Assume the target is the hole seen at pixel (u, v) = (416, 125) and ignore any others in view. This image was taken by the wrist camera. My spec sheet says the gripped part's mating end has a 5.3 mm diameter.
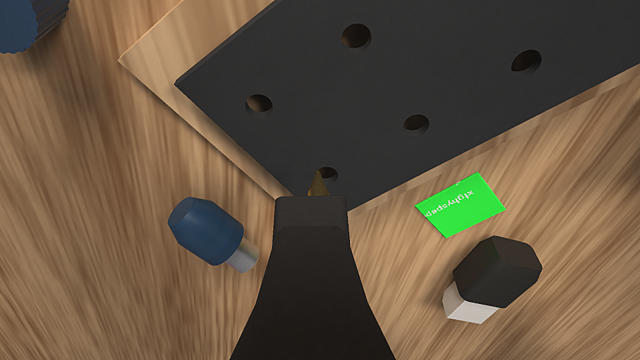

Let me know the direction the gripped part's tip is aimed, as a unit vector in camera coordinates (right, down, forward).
[-0.02, -0.74, 0.68]

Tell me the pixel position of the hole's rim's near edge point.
(415, 114)

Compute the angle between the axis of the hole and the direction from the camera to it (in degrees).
36.5 degrees

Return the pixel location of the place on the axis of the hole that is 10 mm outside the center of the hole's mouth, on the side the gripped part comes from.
(423, 147)

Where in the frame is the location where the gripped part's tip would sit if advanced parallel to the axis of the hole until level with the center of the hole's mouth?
(316, 136)

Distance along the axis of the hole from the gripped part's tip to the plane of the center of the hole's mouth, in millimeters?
15.5 mm

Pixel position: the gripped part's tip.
(317, 171)

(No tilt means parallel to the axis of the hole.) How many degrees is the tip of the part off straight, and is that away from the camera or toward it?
5.9°, toward the camera

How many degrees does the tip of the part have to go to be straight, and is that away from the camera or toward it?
5.9°, away from the camera

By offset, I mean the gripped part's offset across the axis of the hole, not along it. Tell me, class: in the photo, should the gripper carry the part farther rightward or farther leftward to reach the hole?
It should carry it farther rightward.

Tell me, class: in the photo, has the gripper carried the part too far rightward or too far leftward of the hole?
It has carried it too far leftward.

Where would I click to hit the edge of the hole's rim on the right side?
(429, 123)

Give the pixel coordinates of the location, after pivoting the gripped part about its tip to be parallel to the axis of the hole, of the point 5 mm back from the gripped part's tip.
(318, 184)
